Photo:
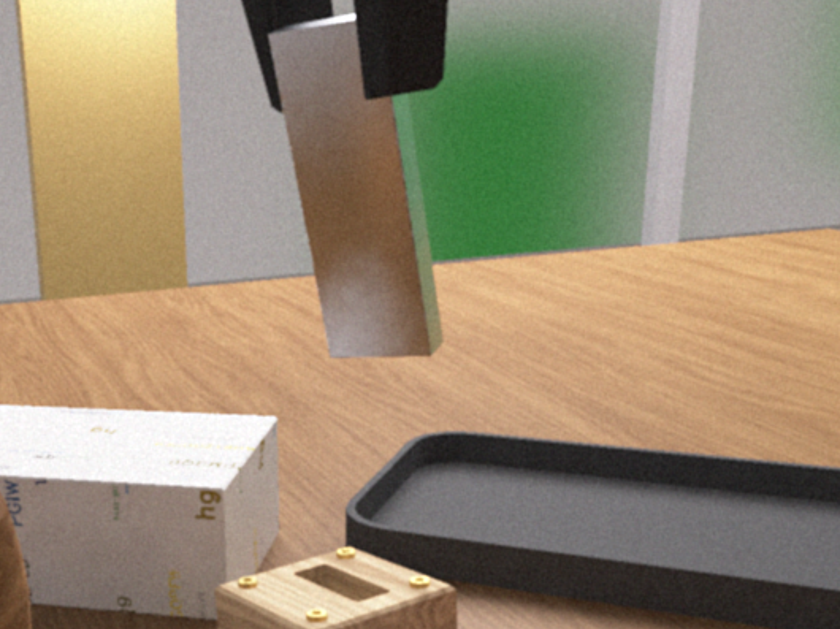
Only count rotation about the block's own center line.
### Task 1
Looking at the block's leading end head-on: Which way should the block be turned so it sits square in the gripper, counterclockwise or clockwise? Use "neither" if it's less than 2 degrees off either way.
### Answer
counterclockwise

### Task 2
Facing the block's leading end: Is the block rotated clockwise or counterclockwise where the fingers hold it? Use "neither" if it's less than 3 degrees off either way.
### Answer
clockwise

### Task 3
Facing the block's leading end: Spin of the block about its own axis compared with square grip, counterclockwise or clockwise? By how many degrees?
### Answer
27 degrees clockwise
